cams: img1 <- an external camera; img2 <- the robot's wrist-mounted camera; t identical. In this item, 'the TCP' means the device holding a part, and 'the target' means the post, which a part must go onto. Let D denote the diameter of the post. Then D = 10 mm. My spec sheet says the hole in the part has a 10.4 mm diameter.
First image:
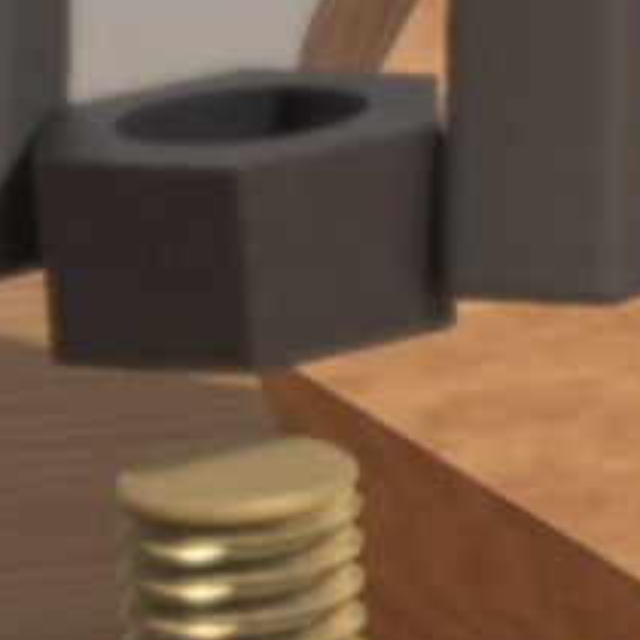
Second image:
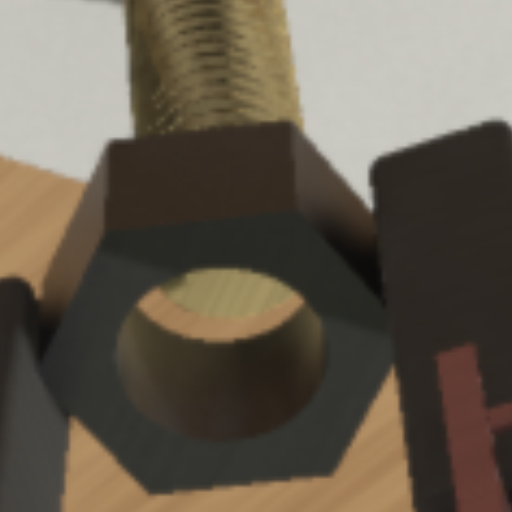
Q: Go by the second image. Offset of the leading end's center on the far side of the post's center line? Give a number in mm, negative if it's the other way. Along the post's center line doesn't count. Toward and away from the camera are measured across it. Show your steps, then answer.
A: The second image: leading end at (219, 258), post at (231, 248)
The first image: leading end at (257, 318), post at (236, 468)
Let g be the gap along the axis, d the offset away from the second image's camera, and s the offset to the right in the second image
s ≈ -0.7 mm
In the second image it looks 0.4 mm out along the axis: 0.55 g + 0.83 d = 0.4
In the first image it looks 6.0 mm out along the axis: 0.95 g - 0.25 d - 0.17 s = 6.0
Solving: g = 5.4 mm, d = -3.1 mm
Answer: -3.1

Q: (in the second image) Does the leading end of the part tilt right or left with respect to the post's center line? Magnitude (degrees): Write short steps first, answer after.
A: Leading end at (219, 258)
10 mm back along its center line: (222, 375)
If it were straight, that would be at (232, 373)
The difference has a component of 10.1 px left
At about 20.72 px/mm, that's 10.1 / 20.72 = 0.5 mm
Its rear end leans asin(0.5 / 10) = 3° that way, so its leading end points right
Answer: Right, 3°
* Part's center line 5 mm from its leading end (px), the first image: (247, 199)
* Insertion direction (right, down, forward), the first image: [0.01, 0.99, 0.17]
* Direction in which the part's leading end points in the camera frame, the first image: [0.06, 0.99, 0.16]
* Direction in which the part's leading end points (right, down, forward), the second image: [-0.02, -0.48, 0.88]
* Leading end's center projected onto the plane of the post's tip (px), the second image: (213, 202)
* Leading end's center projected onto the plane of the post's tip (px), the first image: (262, 445)
